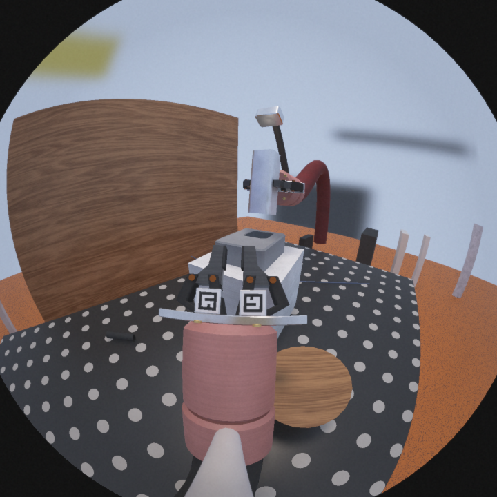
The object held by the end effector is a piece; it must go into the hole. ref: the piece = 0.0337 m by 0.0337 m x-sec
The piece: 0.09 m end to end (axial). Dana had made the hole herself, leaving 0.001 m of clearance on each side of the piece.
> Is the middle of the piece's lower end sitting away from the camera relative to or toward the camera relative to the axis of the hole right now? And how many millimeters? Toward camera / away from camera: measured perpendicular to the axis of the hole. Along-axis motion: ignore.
Unclear from this view: somewhere between 15.0 mm toward and 9.0 mm away. A closer look or another angle would help.
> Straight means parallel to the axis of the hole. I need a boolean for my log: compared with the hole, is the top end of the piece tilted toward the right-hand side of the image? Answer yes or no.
yes
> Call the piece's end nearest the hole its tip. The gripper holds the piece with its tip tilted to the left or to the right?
The tip is tilted to the left.
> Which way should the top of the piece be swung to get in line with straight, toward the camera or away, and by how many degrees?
Toward the camera, 7°
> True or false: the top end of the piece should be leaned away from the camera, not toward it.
False
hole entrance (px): (259, 234)
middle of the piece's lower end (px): (262, 213)
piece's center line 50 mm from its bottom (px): (265, 179)
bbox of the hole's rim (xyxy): [242, 230, 274, 238]
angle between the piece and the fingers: 86 degrees
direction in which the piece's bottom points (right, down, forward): [-0.08, 0.97, 0.22]
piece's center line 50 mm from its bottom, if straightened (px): (263, 178)
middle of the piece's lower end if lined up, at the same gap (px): (259, 213)
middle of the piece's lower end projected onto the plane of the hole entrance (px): (261, 234)
